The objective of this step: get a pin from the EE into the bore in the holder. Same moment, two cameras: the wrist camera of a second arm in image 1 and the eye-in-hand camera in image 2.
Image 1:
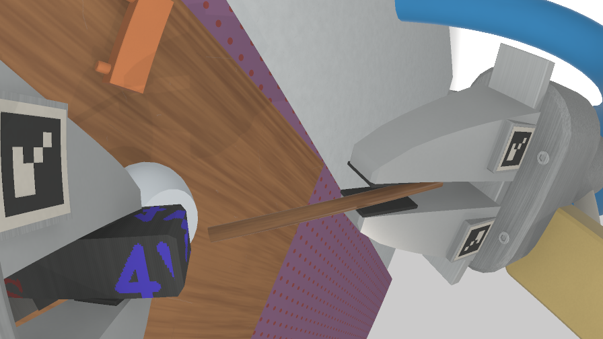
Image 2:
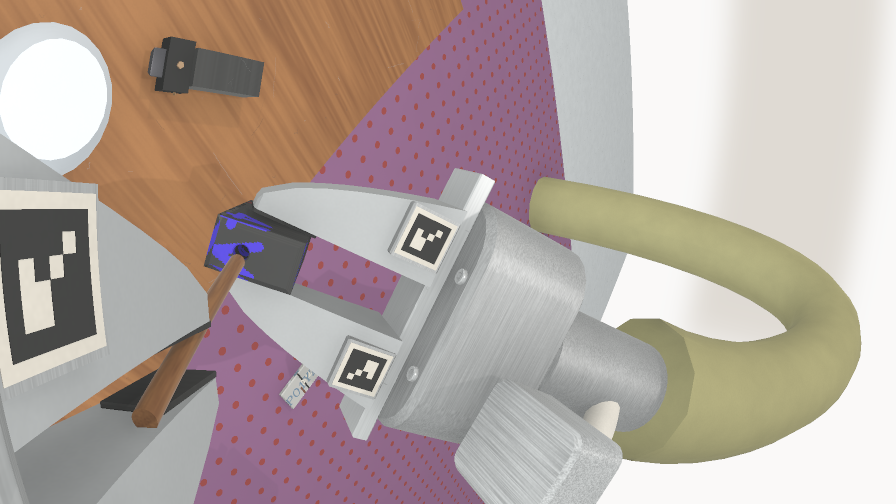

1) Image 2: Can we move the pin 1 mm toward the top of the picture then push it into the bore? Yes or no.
No. Swing the pin's back end 8° toward the top of the picture, pivoting on its tip. Then make that move, and push it straight in.
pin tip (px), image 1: (209, 234)
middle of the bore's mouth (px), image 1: (185, 239)
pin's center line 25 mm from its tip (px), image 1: (303, 214)
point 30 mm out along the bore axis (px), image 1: (299, 229)
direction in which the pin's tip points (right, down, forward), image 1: [-0.96, 0.21, -0.19]
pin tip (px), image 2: (237, 261)
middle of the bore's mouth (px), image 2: (240, 253)
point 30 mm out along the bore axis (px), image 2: (213, 278)
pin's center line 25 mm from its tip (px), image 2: (212, 301)
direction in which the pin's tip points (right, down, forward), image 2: [-0.19, -0.33, 0.92]
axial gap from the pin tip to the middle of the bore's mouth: 6 mm
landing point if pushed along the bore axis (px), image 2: (241, 257)
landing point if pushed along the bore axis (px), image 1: (185, 236)
